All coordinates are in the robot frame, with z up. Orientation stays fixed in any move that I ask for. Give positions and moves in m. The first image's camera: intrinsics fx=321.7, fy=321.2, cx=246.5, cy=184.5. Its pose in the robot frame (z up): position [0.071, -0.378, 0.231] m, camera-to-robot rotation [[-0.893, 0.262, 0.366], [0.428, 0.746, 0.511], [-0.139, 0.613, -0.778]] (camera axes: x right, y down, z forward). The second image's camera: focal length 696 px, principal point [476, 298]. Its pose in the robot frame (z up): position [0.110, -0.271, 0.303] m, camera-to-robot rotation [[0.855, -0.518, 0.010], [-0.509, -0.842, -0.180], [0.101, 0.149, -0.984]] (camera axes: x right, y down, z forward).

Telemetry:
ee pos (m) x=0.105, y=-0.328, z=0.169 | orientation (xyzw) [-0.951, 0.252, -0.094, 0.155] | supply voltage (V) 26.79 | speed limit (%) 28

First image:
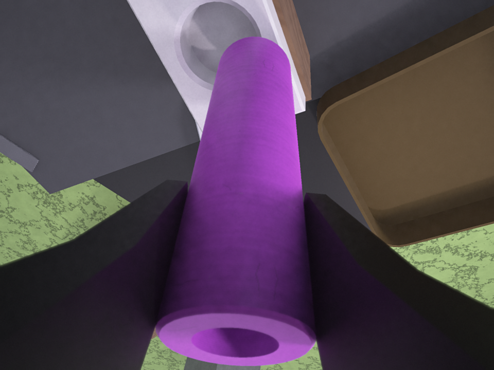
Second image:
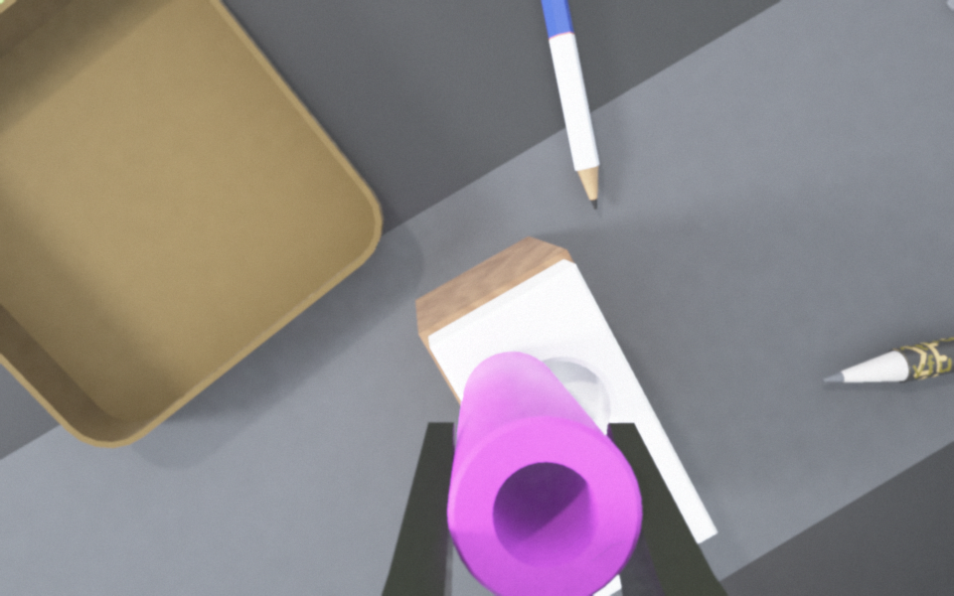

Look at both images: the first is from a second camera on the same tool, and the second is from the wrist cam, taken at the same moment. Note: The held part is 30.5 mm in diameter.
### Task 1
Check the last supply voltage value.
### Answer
26.79 V
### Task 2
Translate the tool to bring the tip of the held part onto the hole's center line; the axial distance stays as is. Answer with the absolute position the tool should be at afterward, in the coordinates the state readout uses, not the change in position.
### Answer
x=0.116, y=-0.342, z=0.169
